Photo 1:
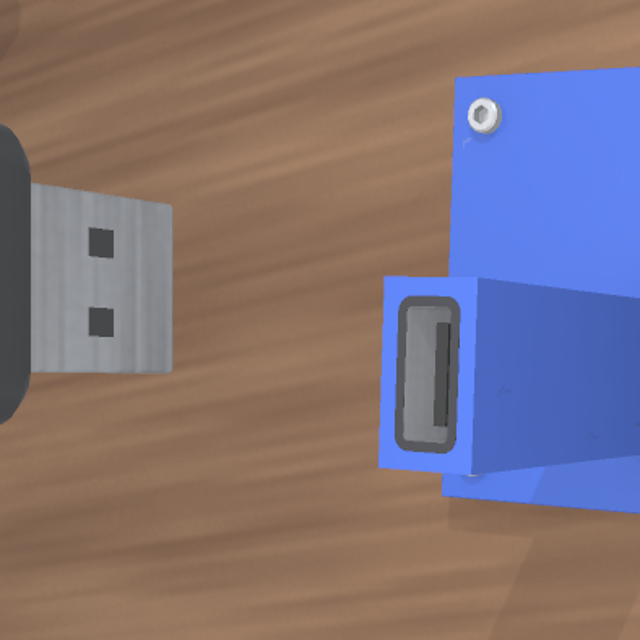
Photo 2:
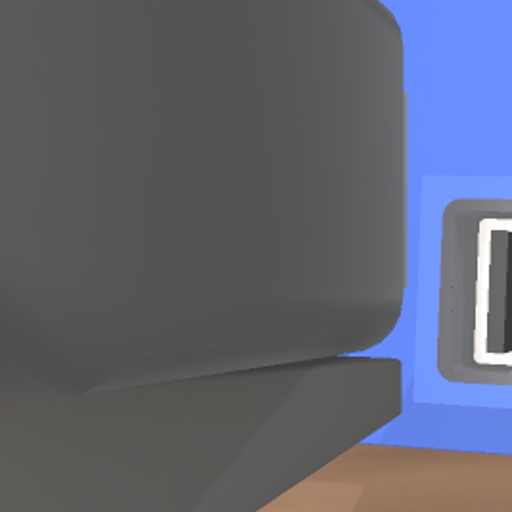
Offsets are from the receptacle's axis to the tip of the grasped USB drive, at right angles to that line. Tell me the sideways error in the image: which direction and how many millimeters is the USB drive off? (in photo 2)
Left, 2.7 mm
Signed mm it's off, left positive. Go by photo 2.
2.7 mm
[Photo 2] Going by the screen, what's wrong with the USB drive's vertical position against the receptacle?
It's high
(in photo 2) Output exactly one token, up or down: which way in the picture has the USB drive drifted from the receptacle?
up
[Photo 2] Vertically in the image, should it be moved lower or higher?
Lower
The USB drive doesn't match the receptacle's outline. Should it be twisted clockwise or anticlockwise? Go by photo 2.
clockwise
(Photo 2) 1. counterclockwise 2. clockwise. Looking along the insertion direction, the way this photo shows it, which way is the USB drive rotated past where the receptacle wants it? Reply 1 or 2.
1
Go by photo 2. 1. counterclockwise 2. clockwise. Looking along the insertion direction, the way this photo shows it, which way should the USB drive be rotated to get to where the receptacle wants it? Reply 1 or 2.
2
